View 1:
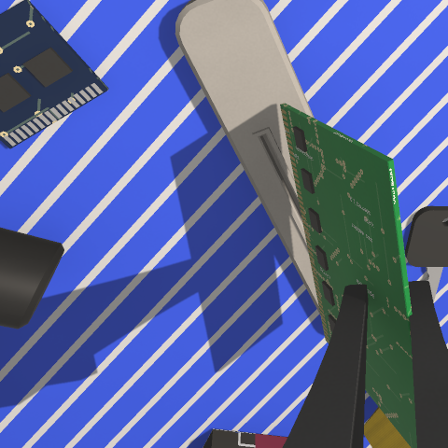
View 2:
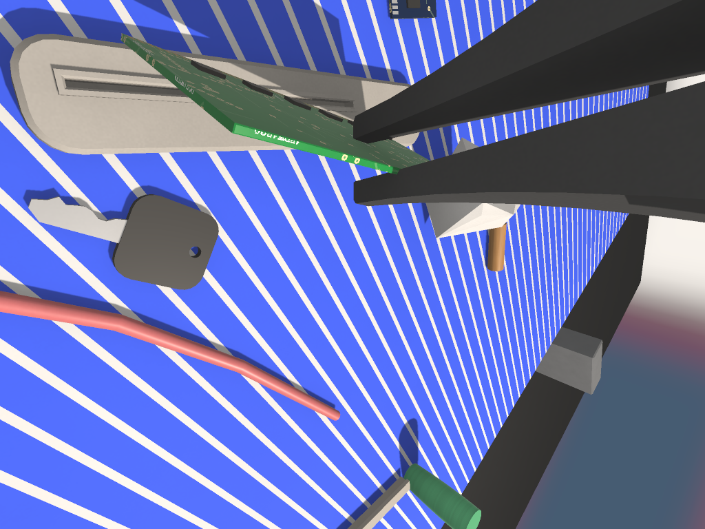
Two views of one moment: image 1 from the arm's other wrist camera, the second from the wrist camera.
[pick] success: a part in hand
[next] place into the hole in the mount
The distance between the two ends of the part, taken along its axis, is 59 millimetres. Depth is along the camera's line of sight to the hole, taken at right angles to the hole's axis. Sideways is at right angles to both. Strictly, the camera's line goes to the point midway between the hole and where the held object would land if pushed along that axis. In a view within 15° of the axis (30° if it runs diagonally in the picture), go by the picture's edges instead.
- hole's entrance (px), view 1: (314, 242)
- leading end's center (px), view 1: (306, 231)
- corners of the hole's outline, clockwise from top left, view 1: (262, 142), (268, 139), (356, 323), (351, 325)
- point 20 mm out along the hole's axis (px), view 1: (321, 281)
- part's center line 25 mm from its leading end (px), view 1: (342, 265)
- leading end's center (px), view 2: (283, 97)
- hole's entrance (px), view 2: (246, 96)
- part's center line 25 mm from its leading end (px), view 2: (327, 124)
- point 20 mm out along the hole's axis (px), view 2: (278, 88)
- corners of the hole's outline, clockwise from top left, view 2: (74, 78), (350, 101), (350, 106), (76, 87)
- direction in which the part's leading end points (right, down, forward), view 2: [-0.63, -0.57, 0.53]
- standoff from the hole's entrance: 6 mm
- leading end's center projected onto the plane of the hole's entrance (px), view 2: (274, 98)
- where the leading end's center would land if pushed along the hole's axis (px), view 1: (304, 221)
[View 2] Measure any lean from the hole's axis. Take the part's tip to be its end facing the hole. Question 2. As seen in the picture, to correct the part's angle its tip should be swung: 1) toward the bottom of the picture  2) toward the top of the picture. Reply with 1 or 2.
1
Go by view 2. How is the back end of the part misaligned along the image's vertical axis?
Tilted down
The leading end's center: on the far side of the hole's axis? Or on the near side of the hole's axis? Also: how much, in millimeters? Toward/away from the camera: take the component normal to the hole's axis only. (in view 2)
far side, 10 mm
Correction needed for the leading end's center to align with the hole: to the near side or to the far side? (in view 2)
near side
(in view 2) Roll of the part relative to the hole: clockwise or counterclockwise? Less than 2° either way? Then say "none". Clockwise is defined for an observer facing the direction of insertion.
clockwise
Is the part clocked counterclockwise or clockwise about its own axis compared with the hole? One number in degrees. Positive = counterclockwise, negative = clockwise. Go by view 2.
-13
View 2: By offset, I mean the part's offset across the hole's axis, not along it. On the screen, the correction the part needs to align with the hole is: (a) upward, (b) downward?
(a) upward
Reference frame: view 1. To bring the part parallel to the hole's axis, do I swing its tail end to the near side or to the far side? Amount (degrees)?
far side, 5°
